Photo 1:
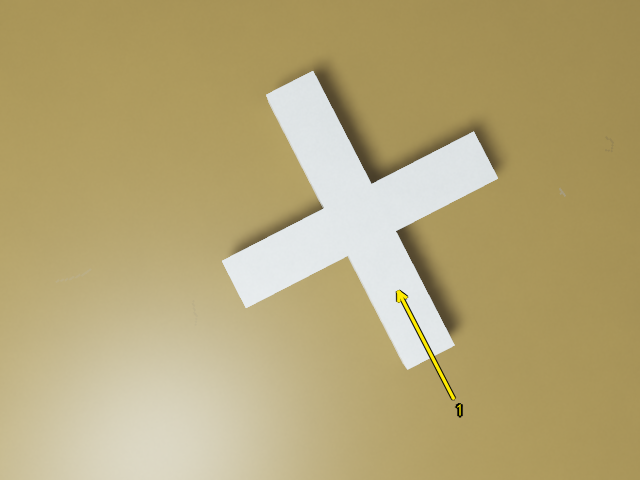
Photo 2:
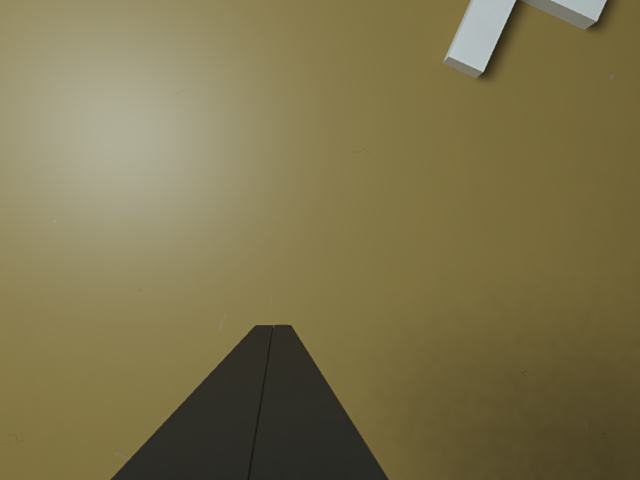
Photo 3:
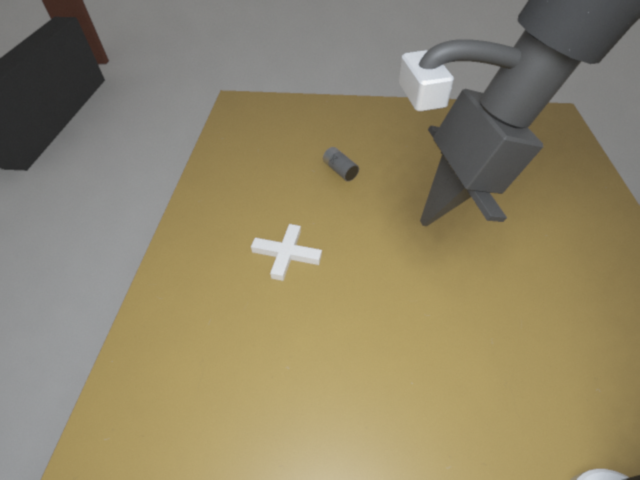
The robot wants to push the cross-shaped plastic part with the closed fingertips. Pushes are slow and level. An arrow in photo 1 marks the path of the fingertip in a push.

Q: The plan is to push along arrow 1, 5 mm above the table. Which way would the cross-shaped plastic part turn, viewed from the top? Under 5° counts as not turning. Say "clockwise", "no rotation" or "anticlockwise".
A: no rotation
